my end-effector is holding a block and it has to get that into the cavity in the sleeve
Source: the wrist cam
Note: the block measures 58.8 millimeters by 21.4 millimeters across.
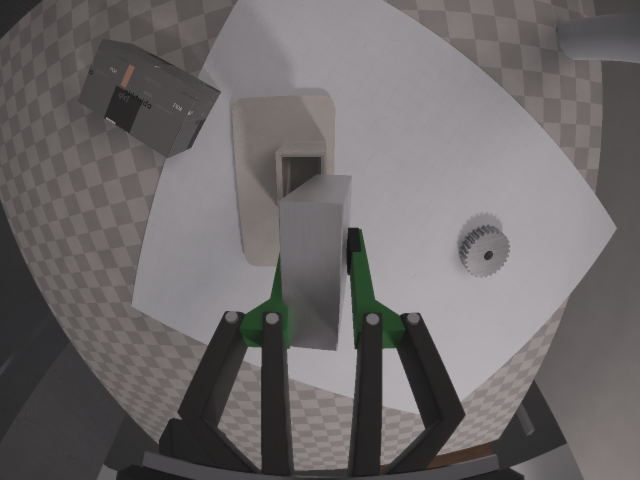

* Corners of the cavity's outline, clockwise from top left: (281, 157), (320, 157), (320, 246), (285, 246)
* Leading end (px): (333, 221)
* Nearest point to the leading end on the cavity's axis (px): (300, 211)
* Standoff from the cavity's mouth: 12.8 mm
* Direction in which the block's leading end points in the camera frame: [0.13, -0.31, 0.94]

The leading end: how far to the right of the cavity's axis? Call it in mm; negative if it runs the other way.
+20.9

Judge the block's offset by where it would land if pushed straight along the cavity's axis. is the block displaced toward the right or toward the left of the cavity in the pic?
toward the right

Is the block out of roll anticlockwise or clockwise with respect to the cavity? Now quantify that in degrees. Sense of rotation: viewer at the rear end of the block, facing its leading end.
0 deg

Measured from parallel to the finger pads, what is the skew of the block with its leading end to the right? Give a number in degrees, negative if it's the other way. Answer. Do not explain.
+7
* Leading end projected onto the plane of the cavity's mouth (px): (332, 214)
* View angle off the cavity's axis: 20 deg
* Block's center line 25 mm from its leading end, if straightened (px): (334, 238)
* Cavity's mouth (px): (301, 204)
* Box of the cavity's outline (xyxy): [281, 157, 320, 246]

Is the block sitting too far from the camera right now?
Yes

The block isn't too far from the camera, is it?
Yes, it is.

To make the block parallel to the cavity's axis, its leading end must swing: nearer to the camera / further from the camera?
Nearer

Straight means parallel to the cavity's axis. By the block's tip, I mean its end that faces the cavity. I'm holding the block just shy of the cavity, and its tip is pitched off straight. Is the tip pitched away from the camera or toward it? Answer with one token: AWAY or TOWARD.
AWAY
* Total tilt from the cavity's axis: 11 deg
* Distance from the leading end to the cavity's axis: 21.6 mm
